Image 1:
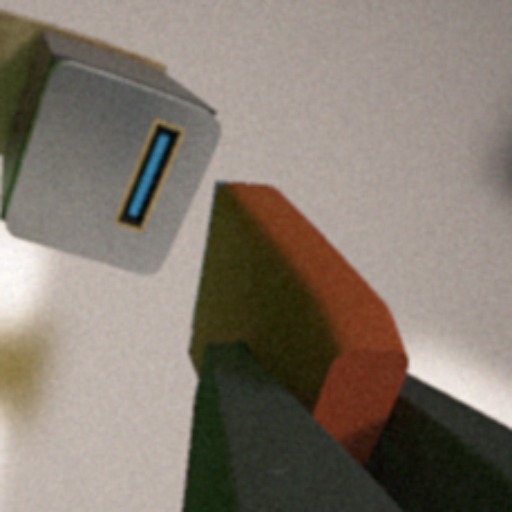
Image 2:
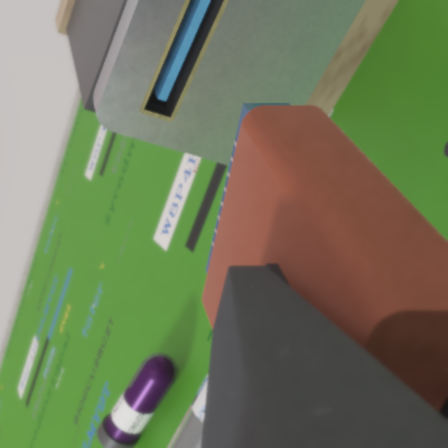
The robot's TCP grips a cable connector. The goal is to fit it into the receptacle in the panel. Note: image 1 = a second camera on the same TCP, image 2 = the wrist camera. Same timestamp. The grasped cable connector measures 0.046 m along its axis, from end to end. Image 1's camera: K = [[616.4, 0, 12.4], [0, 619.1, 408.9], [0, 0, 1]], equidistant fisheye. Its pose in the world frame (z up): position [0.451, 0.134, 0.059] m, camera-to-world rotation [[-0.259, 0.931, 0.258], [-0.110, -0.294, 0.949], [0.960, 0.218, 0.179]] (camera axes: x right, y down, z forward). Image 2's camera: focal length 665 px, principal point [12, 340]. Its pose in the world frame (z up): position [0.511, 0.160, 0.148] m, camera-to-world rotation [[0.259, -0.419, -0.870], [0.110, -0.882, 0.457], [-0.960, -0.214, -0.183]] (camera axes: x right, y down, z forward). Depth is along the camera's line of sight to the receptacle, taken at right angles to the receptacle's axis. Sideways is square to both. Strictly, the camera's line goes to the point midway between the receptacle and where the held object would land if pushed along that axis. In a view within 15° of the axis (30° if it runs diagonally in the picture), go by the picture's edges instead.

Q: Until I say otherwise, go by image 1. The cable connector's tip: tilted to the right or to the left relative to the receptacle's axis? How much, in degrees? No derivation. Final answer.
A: 0°
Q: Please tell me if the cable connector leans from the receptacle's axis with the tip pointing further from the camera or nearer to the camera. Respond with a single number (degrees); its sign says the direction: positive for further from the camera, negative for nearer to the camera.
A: 0
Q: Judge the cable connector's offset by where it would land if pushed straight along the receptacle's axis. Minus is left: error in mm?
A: 3.6 mm
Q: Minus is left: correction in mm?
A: -3.6 mm
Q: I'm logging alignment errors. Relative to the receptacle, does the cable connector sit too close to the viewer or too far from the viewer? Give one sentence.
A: It sits too close to the viewer.
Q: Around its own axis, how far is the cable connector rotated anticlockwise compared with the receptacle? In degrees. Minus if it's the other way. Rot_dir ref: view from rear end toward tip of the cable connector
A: +16
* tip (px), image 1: [220, 257]
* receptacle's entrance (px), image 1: [148, 177]
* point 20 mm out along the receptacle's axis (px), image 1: [166, 207]
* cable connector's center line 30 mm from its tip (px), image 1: [284, 367]
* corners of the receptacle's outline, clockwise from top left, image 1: [157, 122], [181, 131], [140, 229], [117, 221]
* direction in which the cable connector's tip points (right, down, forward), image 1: [0.00, -0.64, 0.77]
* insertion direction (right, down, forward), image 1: [0.00, -0.64, 0.77]
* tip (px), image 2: [243, 193]
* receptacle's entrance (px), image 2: [184, 51]
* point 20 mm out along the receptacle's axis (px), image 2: [207, 85]
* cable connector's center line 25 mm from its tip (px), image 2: [300, 294]
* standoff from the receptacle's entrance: 52.7 mm
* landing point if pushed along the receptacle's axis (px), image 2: [174, 72]
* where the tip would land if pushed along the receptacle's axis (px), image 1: [156, 160]
